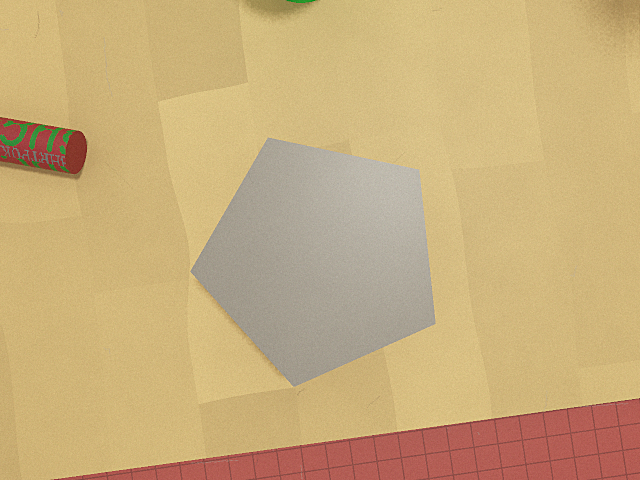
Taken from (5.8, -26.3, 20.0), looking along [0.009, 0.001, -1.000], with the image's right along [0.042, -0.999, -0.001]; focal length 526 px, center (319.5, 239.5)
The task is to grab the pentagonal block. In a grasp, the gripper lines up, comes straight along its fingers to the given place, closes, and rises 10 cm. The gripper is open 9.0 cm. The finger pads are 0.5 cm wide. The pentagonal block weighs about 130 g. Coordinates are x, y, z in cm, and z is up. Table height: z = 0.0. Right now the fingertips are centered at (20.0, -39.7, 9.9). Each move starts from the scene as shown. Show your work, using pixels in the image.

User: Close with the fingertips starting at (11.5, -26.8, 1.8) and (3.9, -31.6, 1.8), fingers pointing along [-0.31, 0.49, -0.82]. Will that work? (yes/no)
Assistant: Open fingertips: (341, 81) and (470, 306)
Their height above the table: 1.8 cm
Way in: clear.
The fingers overlap it by 0.9 cm from their tips.
They only catch its edge, so the first finger pushes it aside.
Answer: no

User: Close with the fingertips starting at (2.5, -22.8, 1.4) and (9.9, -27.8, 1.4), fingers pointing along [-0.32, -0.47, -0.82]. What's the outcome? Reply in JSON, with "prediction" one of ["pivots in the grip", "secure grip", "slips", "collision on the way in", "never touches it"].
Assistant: Open fingertips: (216, 335) and (367, 131)
Their height above the table: 1.4 cm
Way in: clear.
The fingers overlap it by 2.9 cm from their tips.
Width at the pads: 6.2 cm
Once gripped, the pads press on it about 20° from head-on.
Weight: about 130 g
Center of mass: (321, 256)
The pads can hold that.
Answer: {"prediction": "secure grip"}

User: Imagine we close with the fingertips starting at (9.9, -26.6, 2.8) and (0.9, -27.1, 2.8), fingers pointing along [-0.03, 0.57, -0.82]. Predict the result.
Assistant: Open fingertips: (333, 120) and (336, 395)
Their height above the table: 2.8 cm
Way in: clear.
The fingers overlap it by 1.1 cm from their tips.
Width at the pads: 6.7 cm
Once gripped, the pads press on it about 20° from head-on.
Weight: about 130 g
Center of mass: (321, 256)
The pads can hold that.
Answer: It's held firmly, and lifts cleanly.
